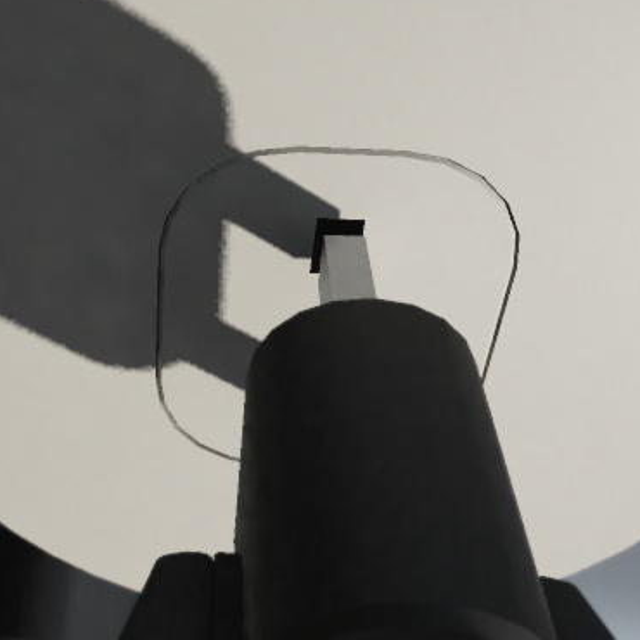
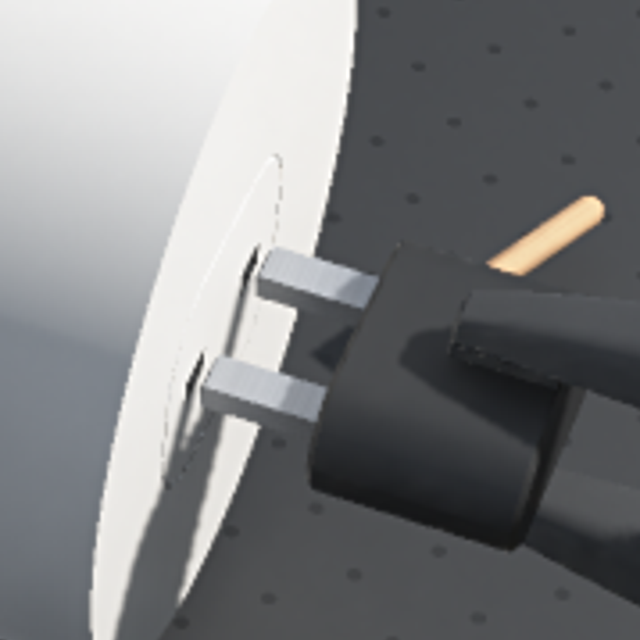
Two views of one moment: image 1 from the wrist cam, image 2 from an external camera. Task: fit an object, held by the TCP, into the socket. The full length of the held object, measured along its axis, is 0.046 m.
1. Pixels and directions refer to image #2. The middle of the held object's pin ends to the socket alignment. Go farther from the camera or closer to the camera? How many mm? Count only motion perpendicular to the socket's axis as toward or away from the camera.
0 mm
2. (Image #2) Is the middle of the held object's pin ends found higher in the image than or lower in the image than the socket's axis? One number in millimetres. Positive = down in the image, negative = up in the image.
0
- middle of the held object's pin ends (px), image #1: (329, 339)
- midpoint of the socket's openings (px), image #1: (324, 328)
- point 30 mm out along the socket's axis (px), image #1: (353, 564)
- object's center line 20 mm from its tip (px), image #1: (347, 487)
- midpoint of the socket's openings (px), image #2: (222, 322)
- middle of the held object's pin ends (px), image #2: (235, 324)
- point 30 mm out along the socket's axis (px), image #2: (433, 388)
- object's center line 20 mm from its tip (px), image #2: (375, 368)
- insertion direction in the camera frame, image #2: [-0.94, -0.31, 0.13]
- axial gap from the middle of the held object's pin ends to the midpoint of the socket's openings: 2 mm
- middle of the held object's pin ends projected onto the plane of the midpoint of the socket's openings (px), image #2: (222, 320)
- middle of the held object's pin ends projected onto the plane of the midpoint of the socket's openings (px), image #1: (328, 328)
